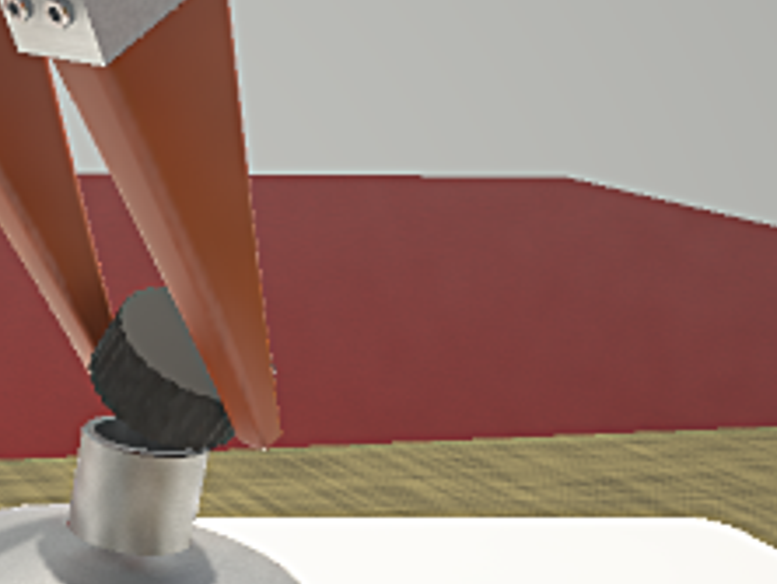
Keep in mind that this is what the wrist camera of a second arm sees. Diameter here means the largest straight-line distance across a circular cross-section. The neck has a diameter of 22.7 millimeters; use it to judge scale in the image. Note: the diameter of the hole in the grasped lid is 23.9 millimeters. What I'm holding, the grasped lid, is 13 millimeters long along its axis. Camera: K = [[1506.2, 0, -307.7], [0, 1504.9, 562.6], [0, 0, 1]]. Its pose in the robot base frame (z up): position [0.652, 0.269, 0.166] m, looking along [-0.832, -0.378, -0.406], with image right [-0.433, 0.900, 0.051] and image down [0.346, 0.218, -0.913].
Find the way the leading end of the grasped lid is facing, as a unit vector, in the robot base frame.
[-0.29, -0.36, -0.89]
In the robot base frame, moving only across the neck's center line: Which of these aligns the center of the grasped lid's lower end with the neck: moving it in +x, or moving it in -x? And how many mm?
+x, 2 mm
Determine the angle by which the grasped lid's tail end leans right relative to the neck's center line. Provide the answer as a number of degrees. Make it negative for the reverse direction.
19
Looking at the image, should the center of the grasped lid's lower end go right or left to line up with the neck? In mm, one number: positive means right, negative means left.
-2
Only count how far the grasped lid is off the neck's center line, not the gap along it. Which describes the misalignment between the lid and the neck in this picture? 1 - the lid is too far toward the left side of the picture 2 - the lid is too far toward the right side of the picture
2
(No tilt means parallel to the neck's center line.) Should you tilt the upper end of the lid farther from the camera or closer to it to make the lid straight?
farther
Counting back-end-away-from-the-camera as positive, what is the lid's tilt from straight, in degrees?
-21 degrees
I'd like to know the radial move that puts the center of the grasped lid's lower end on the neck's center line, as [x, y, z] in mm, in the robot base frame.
[2.2, -1.4, 0.0]
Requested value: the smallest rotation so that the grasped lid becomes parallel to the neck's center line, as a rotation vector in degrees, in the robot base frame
[22, -17, 0]
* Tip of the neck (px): [146, 434]
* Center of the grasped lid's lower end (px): [163, 392]
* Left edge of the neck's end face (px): [85, 425]
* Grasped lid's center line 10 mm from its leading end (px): [190, 352]
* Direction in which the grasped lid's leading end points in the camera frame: [-0.25, 0.63, 0.74]
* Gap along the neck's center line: 8 mm
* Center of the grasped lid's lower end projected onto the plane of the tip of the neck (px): [156, 432]
